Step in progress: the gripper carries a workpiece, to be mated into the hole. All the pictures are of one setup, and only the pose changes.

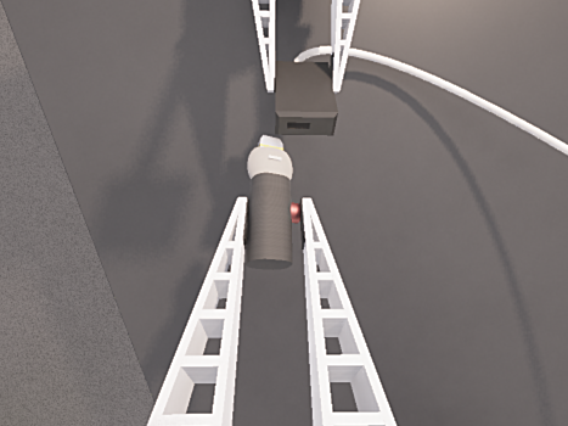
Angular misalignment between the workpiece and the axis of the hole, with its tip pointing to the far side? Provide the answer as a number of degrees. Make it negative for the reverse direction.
-11
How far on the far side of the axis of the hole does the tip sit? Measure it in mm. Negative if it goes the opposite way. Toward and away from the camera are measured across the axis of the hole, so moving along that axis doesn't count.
2.2
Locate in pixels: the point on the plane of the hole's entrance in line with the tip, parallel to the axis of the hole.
(270, 129)
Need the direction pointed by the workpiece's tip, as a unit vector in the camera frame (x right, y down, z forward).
[-0.01, -0.88, 0.48]
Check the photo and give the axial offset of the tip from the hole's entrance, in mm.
6.9 mm

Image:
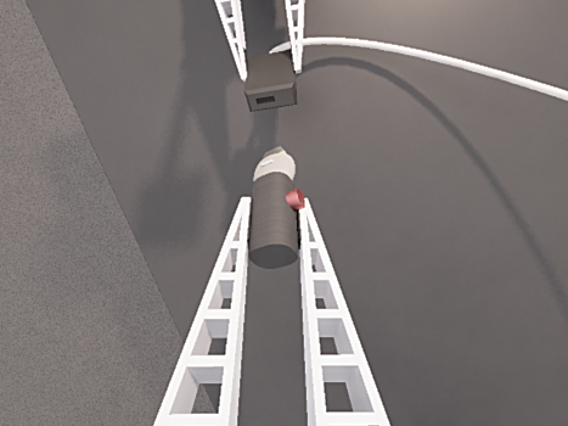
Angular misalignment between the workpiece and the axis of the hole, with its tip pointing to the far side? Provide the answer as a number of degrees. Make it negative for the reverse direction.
0
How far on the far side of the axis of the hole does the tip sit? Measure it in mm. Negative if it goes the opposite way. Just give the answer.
2.0
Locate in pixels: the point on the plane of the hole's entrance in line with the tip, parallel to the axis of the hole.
(274, 103)
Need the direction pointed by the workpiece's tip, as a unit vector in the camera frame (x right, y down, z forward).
[-0.01, -0.72, 0.70]
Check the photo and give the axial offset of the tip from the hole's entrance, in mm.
47.1 mm

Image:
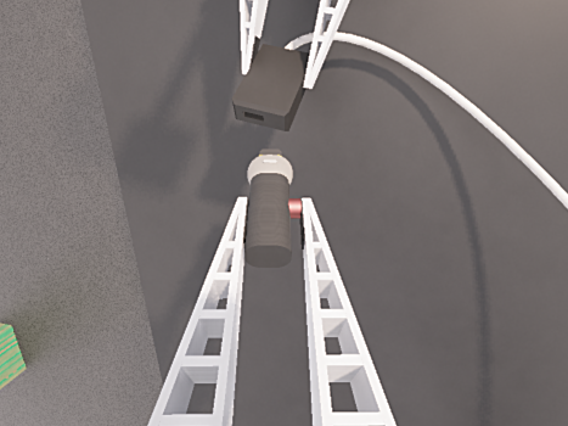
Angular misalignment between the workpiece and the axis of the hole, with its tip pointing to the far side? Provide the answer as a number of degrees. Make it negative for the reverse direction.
19
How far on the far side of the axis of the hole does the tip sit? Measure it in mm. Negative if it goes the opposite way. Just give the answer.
2.9
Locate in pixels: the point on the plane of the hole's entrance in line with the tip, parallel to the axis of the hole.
(278, 132)
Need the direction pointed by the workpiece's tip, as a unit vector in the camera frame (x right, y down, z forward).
[-0.01, -0.72, 0.70]
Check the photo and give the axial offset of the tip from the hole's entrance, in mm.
13.7 mm

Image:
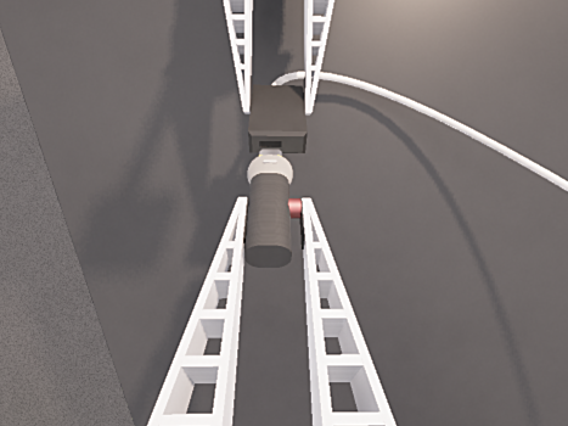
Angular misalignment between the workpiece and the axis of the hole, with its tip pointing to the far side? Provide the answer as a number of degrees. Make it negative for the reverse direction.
0
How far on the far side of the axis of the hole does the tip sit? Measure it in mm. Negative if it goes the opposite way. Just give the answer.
0.0
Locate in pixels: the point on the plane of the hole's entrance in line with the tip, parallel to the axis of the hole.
(270, 144)
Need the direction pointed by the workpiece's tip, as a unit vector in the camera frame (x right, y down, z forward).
[-0.01, -0.72, 0.70]
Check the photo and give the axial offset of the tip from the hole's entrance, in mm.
5.7 mm
